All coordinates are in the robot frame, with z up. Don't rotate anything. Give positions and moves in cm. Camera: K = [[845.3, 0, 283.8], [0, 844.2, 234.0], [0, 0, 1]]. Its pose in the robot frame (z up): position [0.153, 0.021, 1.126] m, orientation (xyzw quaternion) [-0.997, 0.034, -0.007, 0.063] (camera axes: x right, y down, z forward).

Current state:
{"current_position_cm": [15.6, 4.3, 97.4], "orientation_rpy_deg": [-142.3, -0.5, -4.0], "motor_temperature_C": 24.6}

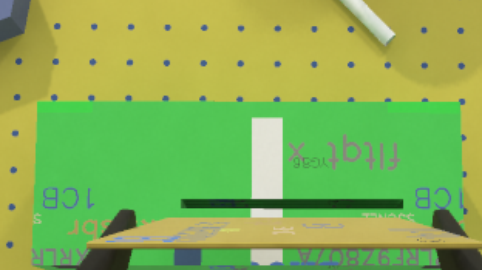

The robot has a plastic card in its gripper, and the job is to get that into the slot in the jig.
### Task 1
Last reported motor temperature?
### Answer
24.6 C
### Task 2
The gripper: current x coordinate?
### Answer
15.6
